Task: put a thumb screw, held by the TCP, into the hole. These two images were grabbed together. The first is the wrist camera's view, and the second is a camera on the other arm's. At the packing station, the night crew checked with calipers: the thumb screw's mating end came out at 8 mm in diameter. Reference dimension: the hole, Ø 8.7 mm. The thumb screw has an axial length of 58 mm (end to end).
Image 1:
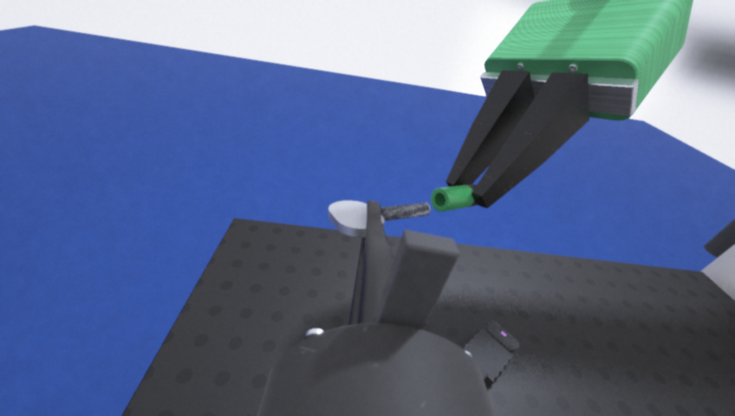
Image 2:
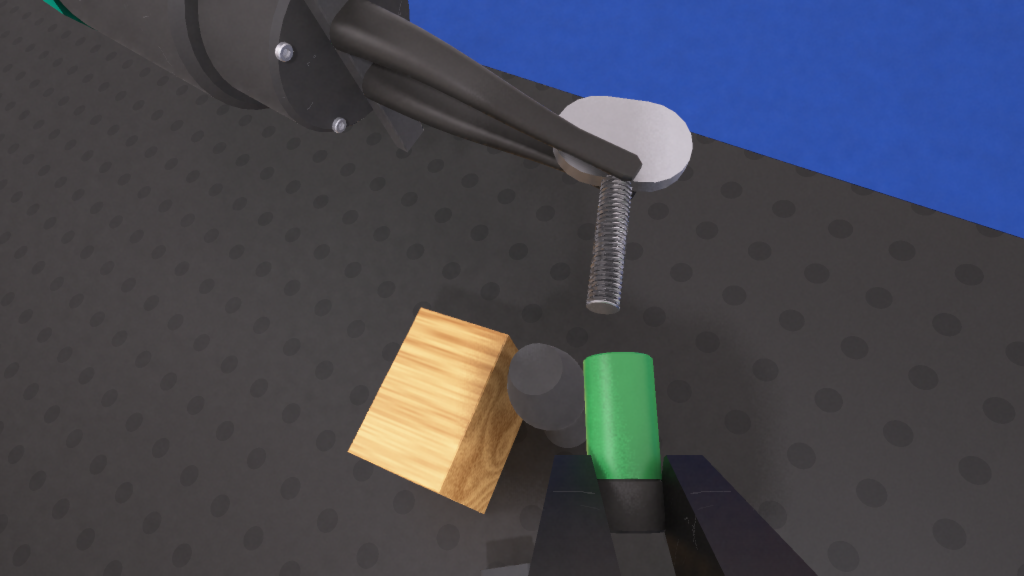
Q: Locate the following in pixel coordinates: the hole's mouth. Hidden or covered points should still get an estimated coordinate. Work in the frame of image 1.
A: x=439, y=200

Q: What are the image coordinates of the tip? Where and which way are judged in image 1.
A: x=426, y=209

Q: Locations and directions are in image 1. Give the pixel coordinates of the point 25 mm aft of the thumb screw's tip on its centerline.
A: x=389, y=213

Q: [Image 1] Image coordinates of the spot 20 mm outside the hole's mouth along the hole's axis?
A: x=416, y=203

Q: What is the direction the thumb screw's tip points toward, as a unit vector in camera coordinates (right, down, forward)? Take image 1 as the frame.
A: [0.90, -0.09, 0.43]

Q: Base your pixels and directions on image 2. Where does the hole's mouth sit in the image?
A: x=617, y=359

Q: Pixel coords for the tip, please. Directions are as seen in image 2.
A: x=602, y=308

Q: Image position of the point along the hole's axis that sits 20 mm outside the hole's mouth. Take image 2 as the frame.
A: x=612, y=272

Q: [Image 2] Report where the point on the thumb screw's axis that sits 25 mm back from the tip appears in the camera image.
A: x=613, y=213

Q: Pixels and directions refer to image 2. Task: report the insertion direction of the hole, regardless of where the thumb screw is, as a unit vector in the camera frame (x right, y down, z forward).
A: [0.00, 0.94, -0.33]

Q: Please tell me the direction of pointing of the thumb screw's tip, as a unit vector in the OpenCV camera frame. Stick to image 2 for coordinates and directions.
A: [-0.16, 0.92, -0.37]

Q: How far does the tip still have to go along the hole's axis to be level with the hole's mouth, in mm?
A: 12.6 mm

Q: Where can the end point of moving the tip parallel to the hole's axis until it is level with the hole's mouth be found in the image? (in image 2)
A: x=605, y=362

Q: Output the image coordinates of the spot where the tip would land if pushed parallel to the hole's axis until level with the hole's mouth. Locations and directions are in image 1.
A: x=440, y=206

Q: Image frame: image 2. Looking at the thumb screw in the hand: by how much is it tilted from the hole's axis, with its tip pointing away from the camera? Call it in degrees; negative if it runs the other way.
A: -4

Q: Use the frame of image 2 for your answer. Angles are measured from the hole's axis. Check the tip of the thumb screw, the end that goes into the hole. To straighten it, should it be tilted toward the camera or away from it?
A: Away from it

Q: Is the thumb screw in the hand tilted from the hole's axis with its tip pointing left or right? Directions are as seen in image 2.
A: left

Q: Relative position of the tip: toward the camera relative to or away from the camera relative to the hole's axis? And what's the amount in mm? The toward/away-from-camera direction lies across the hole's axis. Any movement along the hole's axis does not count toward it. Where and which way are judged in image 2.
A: 3.2 mm away

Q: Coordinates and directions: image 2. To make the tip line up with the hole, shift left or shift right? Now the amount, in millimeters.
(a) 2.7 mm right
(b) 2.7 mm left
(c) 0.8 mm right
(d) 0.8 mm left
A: a

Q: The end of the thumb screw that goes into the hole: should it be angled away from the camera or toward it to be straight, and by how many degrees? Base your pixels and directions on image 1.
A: Away from the camera, 9°

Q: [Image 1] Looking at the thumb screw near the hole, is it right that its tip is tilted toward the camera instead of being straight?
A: Yes
